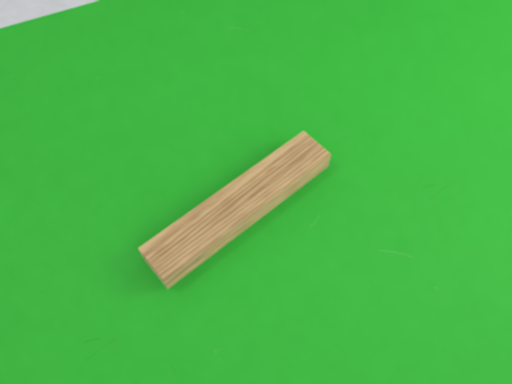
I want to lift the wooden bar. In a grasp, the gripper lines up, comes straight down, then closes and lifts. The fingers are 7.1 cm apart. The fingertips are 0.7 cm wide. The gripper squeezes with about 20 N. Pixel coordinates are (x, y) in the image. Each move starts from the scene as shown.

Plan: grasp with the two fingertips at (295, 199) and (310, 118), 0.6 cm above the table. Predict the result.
It slips out as the fingers close.

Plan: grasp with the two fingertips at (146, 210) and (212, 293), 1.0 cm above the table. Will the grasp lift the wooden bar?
Yes.

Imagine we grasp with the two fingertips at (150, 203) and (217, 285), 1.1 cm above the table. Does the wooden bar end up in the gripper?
Yes

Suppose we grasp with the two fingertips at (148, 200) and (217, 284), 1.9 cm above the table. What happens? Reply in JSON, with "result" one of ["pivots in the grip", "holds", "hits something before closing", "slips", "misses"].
{"result": "misses"}

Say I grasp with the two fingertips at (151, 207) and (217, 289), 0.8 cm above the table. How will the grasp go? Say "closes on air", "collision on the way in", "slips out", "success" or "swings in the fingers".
success

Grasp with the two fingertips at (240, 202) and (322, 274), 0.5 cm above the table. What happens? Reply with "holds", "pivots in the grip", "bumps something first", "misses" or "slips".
bumps something first

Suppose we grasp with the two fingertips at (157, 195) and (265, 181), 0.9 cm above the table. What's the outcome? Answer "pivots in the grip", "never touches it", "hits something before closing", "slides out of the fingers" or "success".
hits something before closing

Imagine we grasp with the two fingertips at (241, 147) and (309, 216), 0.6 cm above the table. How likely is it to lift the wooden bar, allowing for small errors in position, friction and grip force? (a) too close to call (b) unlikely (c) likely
c

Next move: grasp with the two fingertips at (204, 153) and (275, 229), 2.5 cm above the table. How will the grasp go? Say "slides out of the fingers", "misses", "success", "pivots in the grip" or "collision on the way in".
misses

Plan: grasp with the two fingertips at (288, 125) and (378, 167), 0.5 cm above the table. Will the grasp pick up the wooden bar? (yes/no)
no

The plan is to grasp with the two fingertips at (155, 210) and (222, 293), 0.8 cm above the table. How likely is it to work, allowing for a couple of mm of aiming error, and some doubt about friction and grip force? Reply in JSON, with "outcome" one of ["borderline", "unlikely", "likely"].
{"outcome": "likely"}
